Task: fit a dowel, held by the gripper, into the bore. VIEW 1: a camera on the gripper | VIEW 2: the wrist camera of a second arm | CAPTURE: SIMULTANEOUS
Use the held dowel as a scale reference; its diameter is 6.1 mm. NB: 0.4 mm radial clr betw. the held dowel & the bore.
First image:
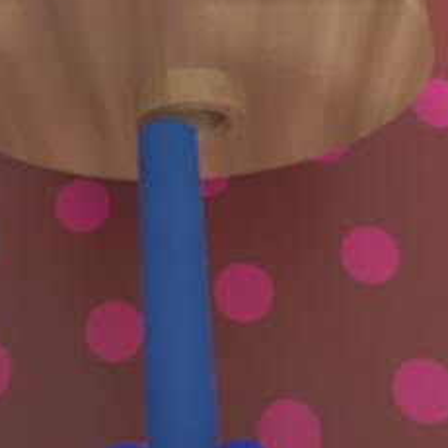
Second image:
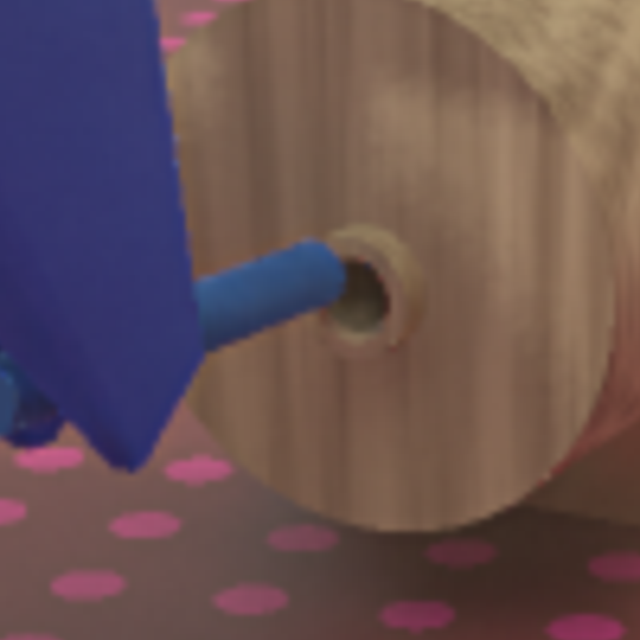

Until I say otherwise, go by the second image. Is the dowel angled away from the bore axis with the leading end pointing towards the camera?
No
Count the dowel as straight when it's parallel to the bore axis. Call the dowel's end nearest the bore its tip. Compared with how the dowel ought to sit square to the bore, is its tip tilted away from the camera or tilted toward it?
Away from the camera
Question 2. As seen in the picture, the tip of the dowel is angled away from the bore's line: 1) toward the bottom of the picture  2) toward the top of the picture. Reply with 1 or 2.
1
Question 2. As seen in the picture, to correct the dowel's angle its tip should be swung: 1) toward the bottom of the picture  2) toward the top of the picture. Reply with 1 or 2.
2
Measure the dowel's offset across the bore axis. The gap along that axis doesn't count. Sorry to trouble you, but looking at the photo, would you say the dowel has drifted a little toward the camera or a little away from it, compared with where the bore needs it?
away
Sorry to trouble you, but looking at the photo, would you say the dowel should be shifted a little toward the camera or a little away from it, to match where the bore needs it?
toward
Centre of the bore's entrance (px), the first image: (191, 126)
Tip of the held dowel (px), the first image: (167, 131)
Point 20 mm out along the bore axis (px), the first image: (203, 325)
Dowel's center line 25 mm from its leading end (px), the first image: (179, 391)
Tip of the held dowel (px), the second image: (316, 273)
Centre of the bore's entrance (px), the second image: (350, 298)
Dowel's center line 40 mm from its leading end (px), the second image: (64, 370)
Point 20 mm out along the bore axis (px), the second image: (233, 360)
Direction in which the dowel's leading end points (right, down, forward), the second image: [0.42, -0.31, 0.85]
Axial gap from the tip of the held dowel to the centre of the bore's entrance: 2 mm
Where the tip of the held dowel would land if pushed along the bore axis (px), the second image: (325, 268)
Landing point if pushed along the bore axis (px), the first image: (166, 117)
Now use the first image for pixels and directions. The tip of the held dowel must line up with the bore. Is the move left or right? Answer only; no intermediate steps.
Right
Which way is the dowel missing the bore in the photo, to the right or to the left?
It's missing it to the left.
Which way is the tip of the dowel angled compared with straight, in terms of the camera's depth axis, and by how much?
Away from the camera, 3.9°
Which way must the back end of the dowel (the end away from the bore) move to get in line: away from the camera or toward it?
Away from the camera
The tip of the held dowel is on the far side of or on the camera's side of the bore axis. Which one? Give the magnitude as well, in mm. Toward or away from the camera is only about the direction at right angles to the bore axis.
Camera's side, 2 mm
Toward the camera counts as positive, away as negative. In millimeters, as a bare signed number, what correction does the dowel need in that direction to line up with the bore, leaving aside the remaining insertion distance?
-2
